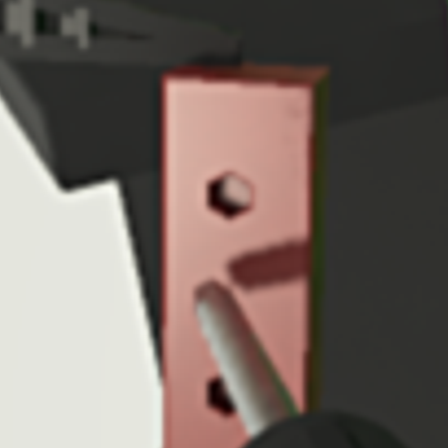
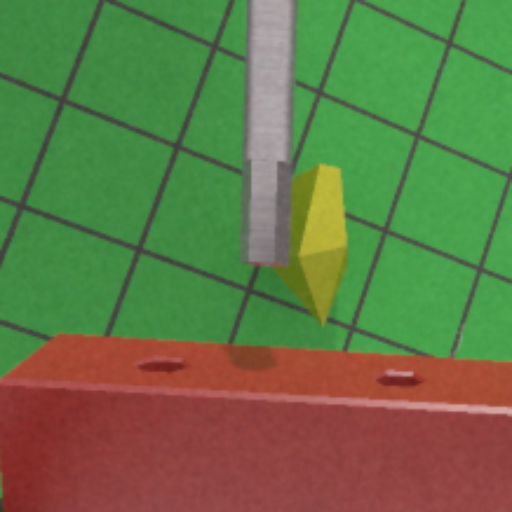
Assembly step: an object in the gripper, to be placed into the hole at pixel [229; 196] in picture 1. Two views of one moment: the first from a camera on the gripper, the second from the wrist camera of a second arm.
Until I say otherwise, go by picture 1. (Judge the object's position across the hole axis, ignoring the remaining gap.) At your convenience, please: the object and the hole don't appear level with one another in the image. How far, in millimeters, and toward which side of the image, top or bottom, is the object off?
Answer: Toward the bottom, 10 mm
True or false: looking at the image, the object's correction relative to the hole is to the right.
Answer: True
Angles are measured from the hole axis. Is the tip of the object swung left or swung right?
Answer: It's swung left.
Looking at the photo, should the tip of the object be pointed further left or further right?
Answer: It should be pointed further right.
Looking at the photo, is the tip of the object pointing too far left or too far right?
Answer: It's pointing too far left.
